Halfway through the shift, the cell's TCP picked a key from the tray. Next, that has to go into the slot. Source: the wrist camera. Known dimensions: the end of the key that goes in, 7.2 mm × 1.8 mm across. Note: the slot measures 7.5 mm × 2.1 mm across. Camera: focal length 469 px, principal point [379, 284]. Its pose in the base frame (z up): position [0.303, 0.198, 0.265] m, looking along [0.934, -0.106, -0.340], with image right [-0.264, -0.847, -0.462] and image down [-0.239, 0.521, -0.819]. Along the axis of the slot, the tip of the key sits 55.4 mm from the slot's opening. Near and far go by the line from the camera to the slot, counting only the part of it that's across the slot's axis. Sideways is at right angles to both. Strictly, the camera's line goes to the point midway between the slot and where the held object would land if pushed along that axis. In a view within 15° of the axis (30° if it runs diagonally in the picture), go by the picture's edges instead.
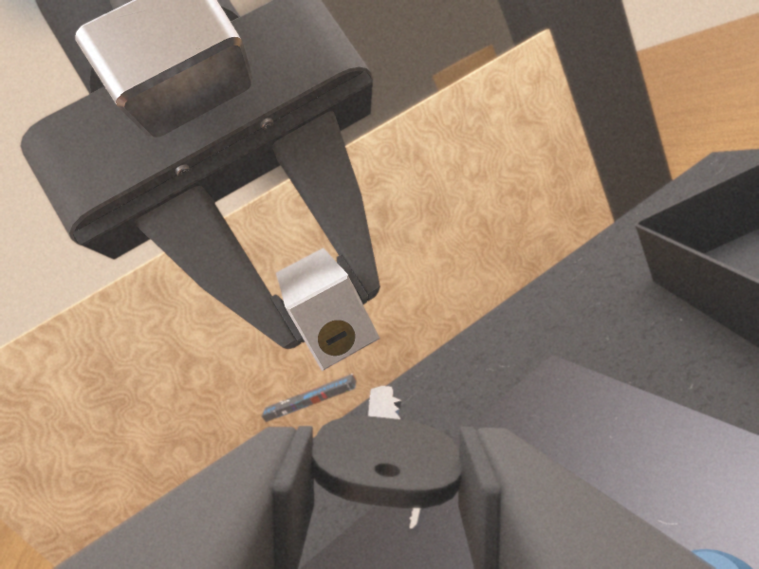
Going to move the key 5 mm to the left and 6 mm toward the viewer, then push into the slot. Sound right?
Not yet. That move goes the wrong way. Swing the key's rear end 11 deg to the right and 14 deg away from the viewer, pivoting on its leading end. Turn it 32 deg anticlockwise, as seen from its rear end. Move the key 5 mm to the left and 6 mm away from the viewer. Then guide it straight in.
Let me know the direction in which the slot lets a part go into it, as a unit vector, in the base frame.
[1.00, 0.00, 0.00]
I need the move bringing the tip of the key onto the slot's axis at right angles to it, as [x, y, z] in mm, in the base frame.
[0.0, 5.1, -5.8]
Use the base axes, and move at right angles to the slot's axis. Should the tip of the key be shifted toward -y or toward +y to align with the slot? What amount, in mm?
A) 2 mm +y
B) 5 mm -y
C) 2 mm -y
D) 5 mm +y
D
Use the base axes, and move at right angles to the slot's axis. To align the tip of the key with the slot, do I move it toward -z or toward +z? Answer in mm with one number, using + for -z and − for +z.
+6
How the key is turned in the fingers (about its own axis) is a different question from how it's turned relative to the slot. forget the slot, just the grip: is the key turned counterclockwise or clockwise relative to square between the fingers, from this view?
clockwise
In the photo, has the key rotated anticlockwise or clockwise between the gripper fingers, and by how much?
It has rotated 6° clockwise between the fingers.
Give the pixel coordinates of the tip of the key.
[386, 390]
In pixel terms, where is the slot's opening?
[336, 338]
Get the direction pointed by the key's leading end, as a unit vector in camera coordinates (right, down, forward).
[0.01, -0.13, 0.99]
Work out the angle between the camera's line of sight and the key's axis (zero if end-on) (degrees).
20 deg
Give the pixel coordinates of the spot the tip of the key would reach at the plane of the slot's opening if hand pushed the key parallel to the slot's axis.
[341, 316]
